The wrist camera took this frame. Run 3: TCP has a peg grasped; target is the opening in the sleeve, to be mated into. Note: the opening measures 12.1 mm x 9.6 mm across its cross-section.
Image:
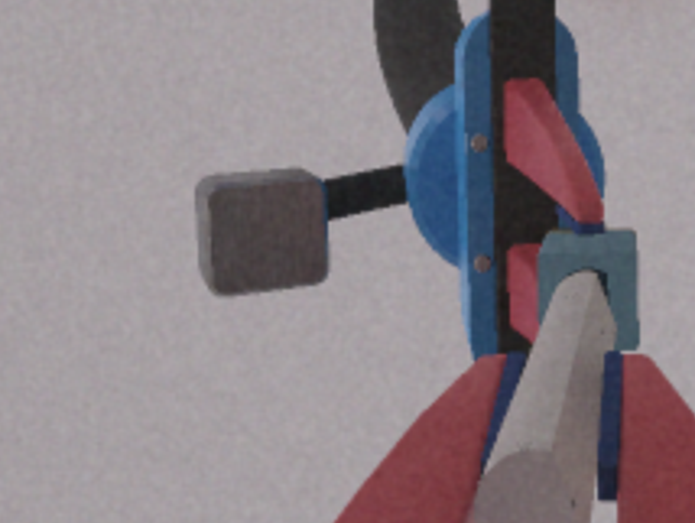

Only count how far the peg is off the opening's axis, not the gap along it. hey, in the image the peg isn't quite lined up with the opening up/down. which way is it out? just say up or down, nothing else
up

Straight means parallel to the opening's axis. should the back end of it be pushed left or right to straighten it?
right

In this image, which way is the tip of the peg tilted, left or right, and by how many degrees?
Right, 2 degrees

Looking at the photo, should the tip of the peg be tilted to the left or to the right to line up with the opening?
To the left.

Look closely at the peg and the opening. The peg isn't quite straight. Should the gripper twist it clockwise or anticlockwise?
clockwise

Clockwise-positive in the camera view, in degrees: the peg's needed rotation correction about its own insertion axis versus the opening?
20°

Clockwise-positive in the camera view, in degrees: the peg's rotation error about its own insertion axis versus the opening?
-20°
